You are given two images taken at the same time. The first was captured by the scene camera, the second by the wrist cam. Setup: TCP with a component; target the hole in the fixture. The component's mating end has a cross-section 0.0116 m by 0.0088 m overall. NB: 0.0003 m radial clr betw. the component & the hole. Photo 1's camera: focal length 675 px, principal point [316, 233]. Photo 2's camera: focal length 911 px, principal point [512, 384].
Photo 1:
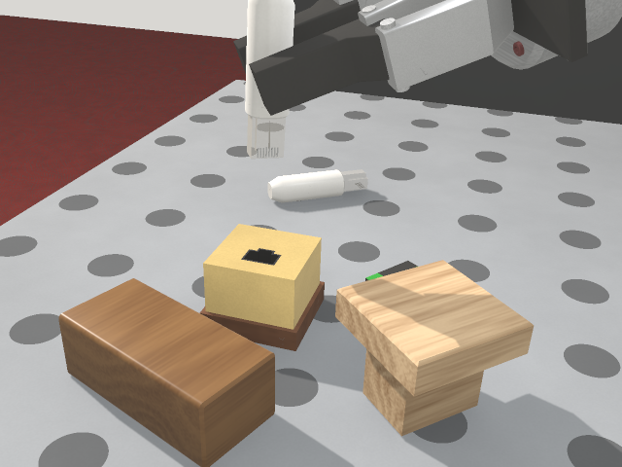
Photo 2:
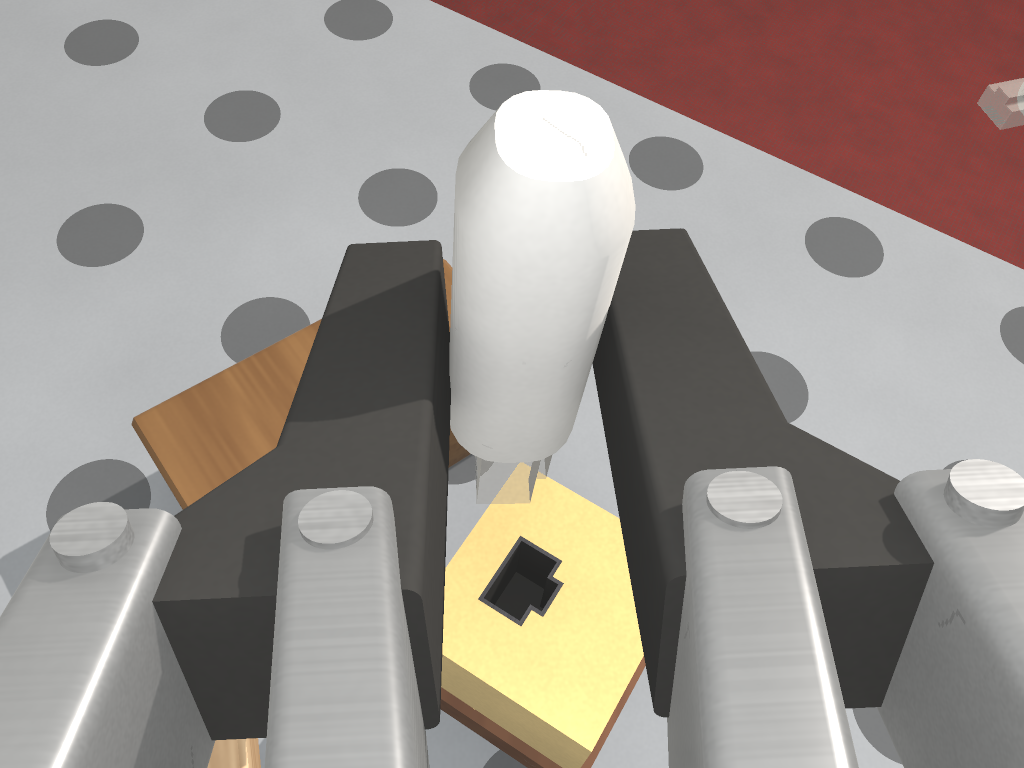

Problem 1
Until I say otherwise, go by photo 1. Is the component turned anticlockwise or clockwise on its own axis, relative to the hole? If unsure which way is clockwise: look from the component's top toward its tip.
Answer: anticlockwise

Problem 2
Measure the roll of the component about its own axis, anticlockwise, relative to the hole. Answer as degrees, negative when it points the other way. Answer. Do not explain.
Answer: +35

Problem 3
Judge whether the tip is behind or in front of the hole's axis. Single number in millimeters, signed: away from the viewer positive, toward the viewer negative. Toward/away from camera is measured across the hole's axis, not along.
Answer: -5.2

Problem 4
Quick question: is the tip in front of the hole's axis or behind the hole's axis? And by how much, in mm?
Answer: 5.2 mm in front

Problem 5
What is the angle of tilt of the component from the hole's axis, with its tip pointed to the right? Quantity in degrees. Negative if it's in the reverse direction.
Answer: -2

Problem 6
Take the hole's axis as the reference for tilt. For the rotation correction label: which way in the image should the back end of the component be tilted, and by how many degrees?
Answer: Left, 2°

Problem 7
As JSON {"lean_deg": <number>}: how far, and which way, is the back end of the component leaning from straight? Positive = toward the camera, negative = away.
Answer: {"lean_deg": -2}

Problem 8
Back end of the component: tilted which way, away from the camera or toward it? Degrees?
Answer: Away from the camera, 2°
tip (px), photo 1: [265, 155]
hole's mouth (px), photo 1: [261, 257]
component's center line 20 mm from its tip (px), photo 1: [267, 99]
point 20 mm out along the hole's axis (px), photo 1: [261, 210]
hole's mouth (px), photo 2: [520, 579]
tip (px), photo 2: [501, 461]
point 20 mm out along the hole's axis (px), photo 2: [529, 533]
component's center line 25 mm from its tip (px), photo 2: [517, 360]
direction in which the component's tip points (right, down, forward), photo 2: [-0.08, 0.49, 0.87]
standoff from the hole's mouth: 44.0 mm
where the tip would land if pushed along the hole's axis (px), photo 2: [488, 582]
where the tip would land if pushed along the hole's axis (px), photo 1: [265, 264]

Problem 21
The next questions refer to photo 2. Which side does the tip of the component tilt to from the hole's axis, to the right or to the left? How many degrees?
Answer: 1° left
